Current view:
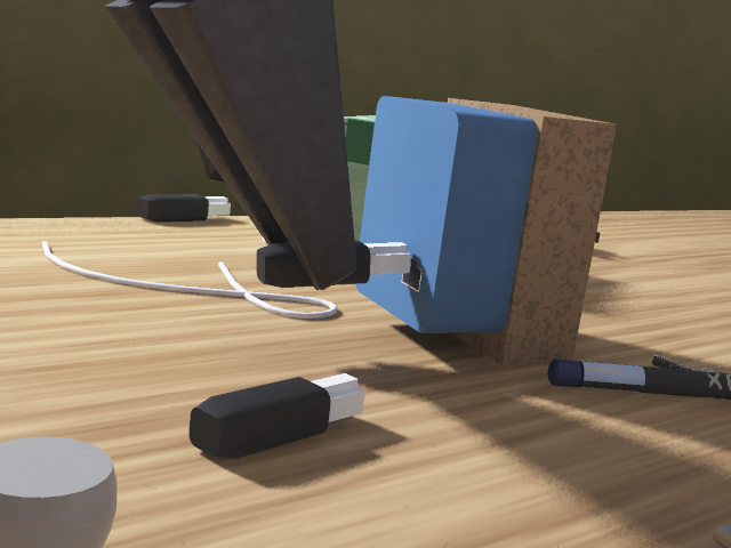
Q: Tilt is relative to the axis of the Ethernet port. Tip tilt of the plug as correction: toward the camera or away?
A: As correction, the tip should be tilted 7° away from the camera.
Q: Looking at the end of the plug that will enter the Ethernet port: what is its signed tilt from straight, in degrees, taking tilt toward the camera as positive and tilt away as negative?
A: 7°
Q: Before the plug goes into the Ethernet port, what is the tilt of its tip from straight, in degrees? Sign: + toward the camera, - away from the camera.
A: +7°
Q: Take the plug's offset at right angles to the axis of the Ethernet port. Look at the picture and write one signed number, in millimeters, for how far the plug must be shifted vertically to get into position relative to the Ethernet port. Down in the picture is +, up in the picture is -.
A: +5.6 mm
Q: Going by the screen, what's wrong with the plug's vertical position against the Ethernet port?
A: It's high
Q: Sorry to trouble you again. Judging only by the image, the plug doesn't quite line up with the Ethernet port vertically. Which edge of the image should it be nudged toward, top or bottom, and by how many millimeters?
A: Bottom, 5.6 mm
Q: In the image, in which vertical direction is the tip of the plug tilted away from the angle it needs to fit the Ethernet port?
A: Up
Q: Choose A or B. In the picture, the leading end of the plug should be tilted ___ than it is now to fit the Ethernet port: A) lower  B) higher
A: A
